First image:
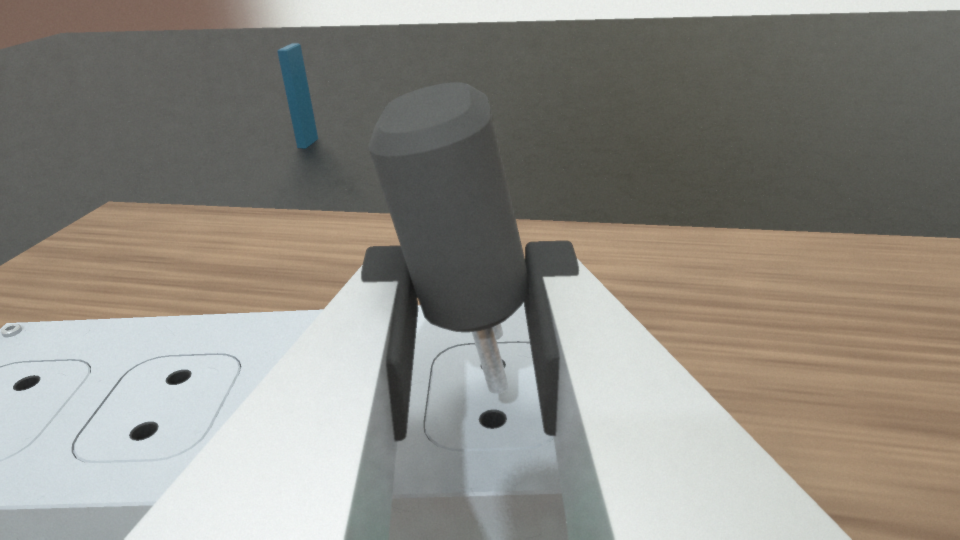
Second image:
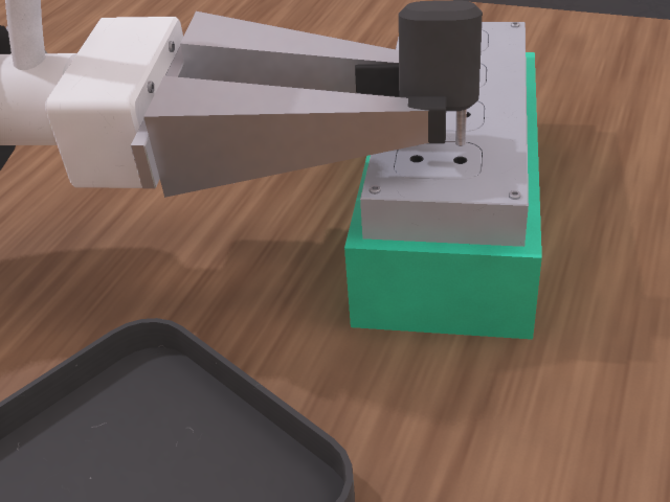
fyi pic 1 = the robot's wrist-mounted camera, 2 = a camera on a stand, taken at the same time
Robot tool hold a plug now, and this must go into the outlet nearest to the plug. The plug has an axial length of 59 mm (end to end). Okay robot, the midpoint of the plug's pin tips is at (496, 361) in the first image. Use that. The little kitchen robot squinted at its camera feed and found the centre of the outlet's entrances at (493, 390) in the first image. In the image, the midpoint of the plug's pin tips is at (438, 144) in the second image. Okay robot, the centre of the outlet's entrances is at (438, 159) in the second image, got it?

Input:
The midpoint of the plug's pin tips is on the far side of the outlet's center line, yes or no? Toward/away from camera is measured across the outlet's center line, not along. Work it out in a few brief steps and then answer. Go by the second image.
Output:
The second image: tip at (438, 144), outlet at (438, 159)
The first image: tip at (496, 361), outlet at (493, 390)
Let g be the gap along the axis, d the offset away from the second image's camera, and s the offset to the right in the second image
s ≈ -0.1 mm
In the second image it looks 6.4 mm out along the axis: 0.84 g + 0.55 d = 6.4
In the first image it looks 1.3 mm across the axis (right is positive): -1.0 d - 0.01 s = 1.3
Solving: g = 8.5 mm, d = -1.3 mm
So: No
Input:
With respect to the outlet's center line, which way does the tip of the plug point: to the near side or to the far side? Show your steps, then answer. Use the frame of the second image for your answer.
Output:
Tip at (438, 144)
50 mm back along its center line: (439, 29)
If it were straight, that would be at (439, 36)
The difference has a component of 9.1 px to the far side
At about 1.1 px/mm, that's 9.1 / 1.1 = 8.3 mm
Its rear end leans asin(8.3 / 50) = 10° that way, so its tip points to the near side
So: Near side
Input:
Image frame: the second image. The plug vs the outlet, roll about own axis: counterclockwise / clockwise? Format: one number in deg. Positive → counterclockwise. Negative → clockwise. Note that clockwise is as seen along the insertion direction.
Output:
3
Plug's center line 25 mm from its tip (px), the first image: (470, 266)
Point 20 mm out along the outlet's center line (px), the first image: (487, 318)
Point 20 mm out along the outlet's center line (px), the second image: (438, 119)
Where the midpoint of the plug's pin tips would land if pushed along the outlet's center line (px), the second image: (438, 161)
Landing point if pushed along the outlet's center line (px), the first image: (498, 390)
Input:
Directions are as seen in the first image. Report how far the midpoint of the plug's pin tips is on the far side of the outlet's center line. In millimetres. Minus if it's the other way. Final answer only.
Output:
-0.1
